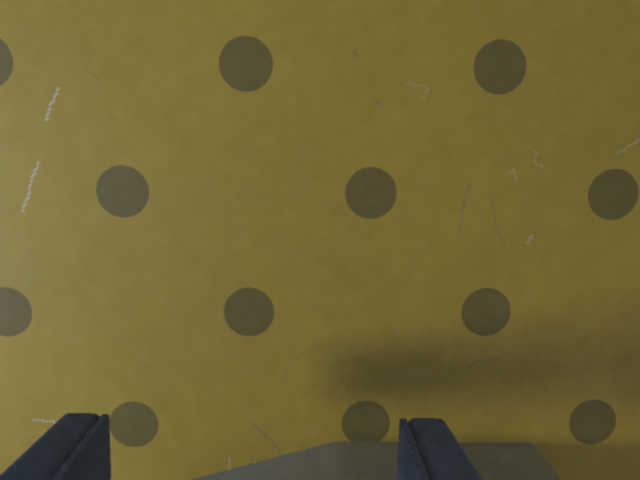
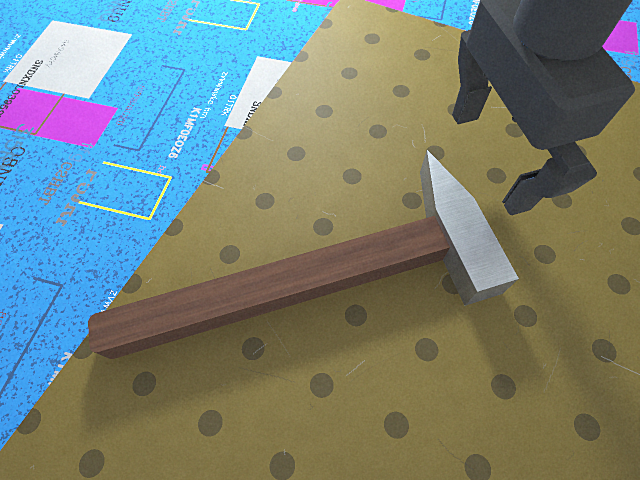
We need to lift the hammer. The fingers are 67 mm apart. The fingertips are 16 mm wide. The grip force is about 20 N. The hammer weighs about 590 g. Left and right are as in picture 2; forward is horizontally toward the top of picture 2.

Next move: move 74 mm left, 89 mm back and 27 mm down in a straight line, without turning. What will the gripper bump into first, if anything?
The hammer
